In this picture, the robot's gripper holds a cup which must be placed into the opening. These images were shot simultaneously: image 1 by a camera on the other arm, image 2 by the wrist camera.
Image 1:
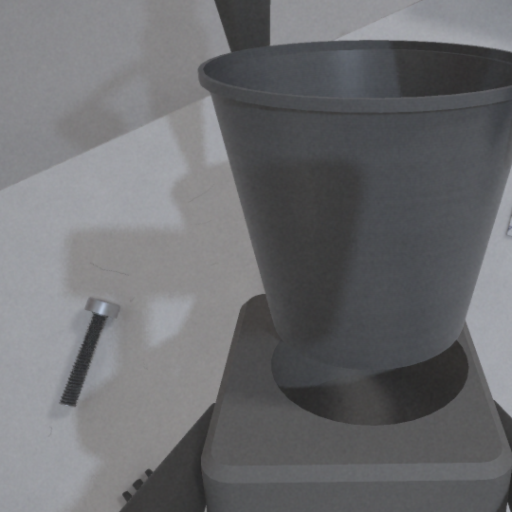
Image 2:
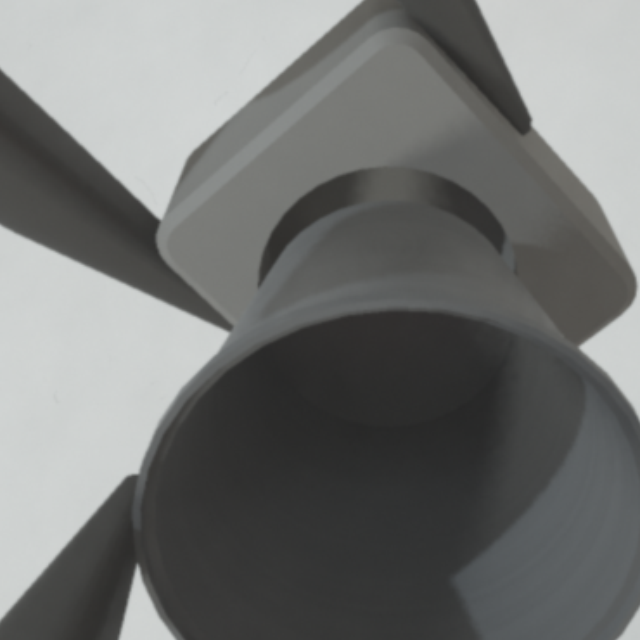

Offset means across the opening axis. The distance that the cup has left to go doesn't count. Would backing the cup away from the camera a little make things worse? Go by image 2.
No
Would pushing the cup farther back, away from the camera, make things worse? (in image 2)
No
